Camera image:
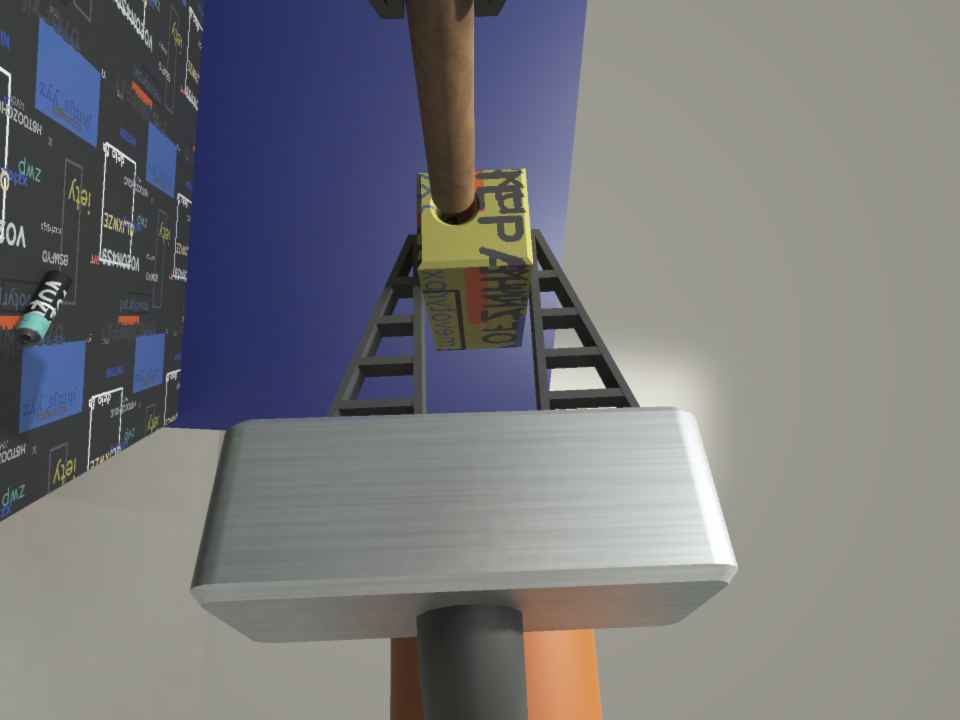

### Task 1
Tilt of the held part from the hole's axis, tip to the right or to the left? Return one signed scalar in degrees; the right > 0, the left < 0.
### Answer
-1
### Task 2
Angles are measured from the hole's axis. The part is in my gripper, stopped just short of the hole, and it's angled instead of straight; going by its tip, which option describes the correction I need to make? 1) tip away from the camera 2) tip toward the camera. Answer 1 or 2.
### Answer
2
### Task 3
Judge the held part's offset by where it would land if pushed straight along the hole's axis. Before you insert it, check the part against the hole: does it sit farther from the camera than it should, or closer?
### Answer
Closer
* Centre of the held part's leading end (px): (452, 193)
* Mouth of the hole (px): (455, 204)
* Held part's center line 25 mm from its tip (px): (449, 140)
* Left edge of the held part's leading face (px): (431, 195)
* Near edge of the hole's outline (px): (456, 222)
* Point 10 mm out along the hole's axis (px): (453, 185)
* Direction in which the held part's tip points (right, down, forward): [-0.01, 0.27, 0.96]
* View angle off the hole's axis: 34 degrees
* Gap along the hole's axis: 16 mm
